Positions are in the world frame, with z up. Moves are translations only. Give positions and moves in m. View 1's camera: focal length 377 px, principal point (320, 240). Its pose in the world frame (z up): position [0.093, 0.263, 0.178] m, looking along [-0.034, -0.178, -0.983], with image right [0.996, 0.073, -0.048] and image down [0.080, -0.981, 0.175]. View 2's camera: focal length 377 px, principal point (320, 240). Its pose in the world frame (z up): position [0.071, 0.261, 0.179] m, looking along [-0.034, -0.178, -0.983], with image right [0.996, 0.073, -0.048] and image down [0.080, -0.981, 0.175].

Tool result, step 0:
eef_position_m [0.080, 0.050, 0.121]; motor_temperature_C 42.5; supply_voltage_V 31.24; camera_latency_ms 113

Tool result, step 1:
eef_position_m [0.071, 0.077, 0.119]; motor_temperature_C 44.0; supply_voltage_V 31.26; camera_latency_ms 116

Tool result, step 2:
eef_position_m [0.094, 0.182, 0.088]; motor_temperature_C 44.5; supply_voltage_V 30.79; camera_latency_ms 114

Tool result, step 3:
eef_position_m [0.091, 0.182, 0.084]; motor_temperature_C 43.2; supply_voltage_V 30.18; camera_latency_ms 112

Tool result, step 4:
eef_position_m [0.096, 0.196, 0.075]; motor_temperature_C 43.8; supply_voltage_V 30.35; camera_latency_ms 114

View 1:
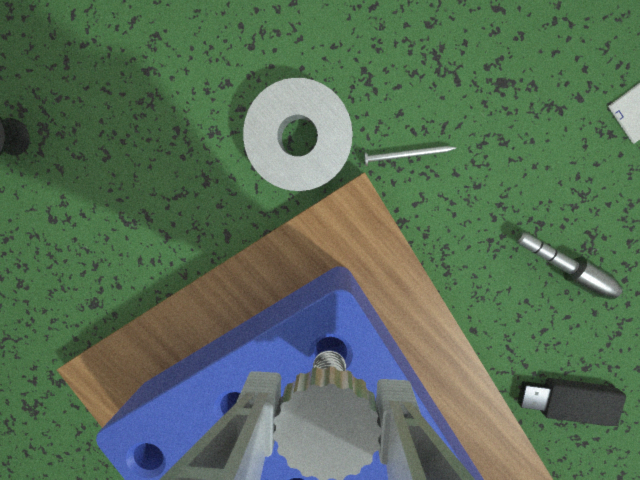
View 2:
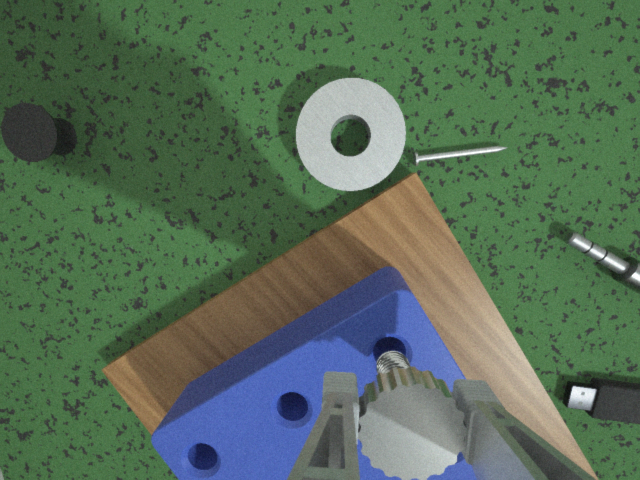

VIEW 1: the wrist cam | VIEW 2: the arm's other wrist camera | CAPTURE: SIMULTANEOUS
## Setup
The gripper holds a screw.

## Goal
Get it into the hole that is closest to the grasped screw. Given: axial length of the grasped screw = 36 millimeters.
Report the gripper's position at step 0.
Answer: [0.080, 0.050, 0.121]
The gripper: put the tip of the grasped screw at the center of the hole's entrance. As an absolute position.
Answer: [0.096, 0.196, 0.067]
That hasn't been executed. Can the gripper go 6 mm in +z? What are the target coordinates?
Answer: [0.096, 0.196, 0.081]
